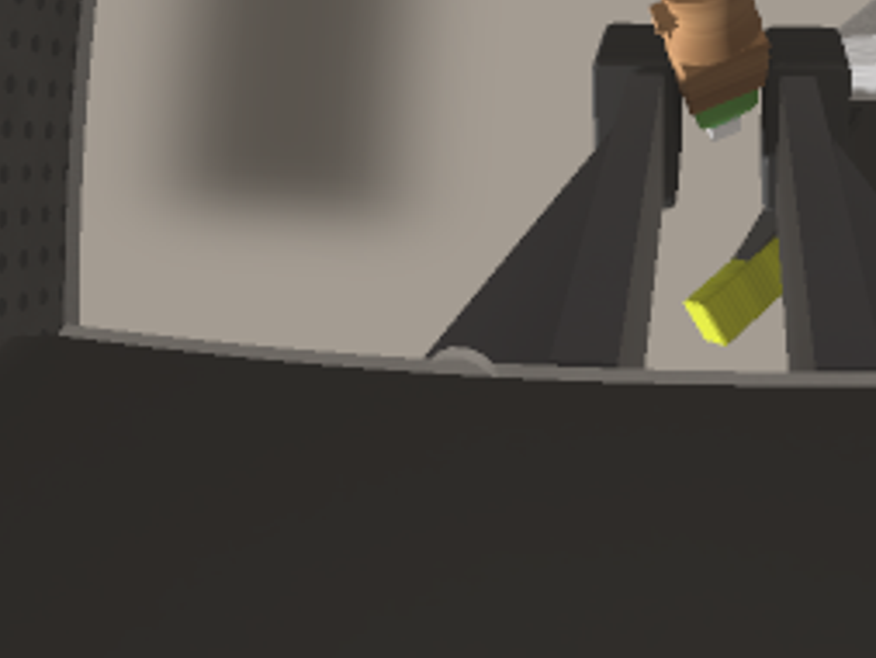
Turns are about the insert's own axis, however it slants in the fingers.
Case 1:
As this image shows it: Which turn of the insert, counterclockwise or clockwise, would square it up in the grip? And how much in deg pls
Clockwise, 23.3°
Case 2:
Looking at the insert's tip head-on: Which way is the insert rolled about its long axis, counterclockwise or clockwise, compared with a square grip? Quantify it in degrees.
Clockwise, 23.3°
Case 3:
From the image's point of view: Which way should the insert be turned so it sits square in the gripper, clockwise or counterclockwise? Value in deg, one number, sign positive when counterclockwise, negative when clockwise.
-23.3
